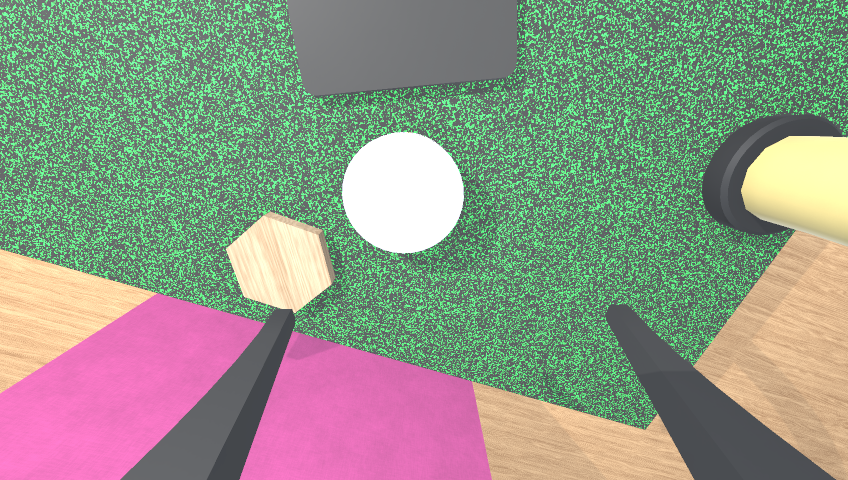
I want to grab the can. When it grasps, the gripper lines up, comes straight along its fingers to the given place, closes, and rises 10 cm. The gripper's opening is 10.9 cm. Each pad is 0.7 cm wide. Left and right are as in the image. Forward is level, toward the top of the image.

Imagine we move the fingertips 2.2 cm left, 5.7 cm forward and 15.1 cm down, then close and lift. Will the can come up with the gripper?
No.

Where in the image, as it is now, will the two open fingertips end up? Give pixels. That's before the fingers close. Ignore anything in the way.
(329, 132) and (480, 130)

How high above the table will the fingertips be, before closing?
1.2 cm

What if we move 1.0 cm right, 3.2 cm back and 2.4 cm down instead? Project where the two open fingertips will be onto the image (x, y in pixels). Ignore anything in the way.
(344, 346) and (586, 343)

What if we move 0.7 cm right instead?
(314, 314) and (627, 310)
